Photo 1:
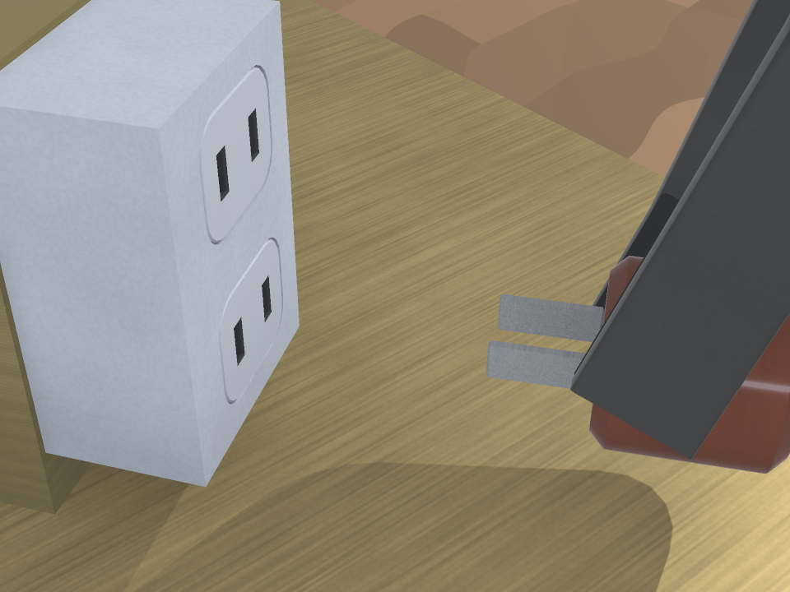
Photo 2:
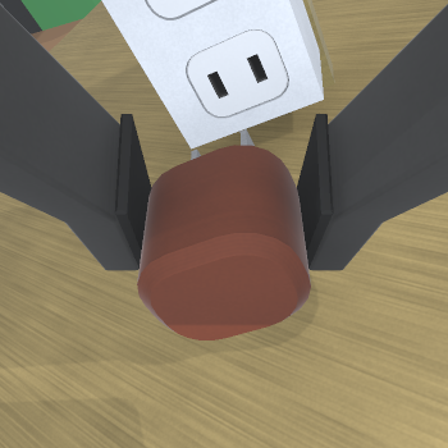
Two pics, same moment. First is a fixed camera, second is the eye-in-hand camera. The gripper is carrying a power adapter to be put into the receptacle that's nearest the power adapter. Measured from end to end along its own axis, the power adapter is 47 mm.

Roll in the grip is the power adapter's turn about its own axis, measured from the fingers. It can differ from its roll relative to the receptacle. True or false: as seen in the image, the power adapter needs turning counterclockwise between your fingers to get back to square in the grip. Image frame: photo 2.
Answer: False

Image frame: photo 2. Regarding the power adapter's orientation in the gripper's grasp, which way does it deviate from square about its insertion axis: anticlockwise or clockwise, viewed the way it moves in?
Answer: Anticlockwise

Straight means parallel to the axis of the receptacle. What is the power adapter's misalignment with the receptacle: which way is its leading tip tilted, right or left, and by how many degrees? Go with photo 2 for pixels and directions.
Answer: Left, 3 degrees

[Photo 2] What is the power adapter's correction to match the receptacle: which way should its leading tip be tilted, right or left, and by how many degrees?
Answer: Right, 3 degrees

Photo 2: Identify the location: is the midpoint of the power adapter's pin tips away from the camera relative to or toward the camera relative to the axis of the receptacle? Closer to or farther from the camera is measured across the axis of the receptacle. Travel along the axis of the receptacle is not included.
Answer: toward

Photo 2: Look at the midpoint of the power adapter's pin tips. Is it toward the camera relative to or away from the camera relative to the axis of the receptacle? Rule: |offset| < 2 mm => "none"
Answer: toward

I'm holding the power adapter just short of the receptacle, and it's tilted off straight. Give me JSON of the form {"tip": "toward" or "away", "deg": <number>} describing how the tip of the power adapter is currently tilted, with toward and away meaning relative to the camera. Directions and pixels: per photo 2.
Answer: {"tip": "away", "deg": 2}

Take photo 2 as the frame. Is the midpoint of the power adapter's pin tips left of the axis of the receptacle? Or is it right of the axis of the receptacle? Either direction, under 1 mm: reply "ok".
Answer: left

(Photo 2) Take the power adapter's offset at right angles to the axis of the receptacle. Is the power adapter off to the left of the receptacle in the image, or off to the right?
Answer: It's off to the left.
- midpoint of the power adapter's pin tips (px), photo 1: [493, 334]
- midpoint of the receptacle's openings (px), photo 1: [253, 319]
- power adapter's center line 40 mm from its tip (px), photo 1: [746, 369]
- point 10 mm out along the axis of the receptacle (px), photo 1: [308, 329]
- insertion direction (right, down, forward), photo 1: [-0.96, -0.16, 0.22]
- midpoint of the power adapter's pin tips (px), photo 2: [224, 149]
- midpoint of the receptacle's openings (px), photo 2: [237, 77]
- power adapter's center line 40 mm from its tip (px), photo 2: [224, 273]
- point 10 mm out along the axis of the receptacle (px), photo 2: [235, 95]
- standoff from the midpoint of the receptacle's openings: 41.8 mm
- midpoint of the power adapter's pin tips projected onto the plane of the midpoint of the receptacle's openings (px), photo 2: [232, 60]
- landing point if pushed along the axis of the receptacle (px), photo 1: [253, 292]
